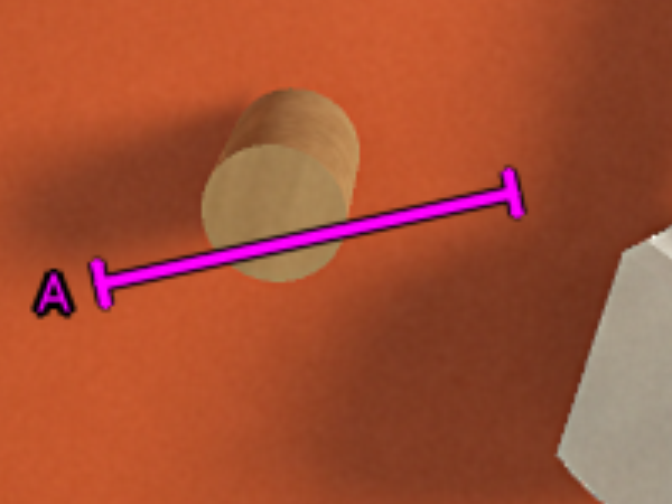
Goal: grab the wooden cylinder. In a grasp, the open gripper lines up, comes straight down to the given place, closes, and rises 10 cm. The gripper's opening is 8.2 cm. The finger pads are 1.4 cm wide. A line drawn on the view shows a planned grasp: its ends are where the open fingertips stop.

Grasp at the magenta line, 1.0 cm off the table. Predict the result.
It's held firmly, and lifts cleanly.
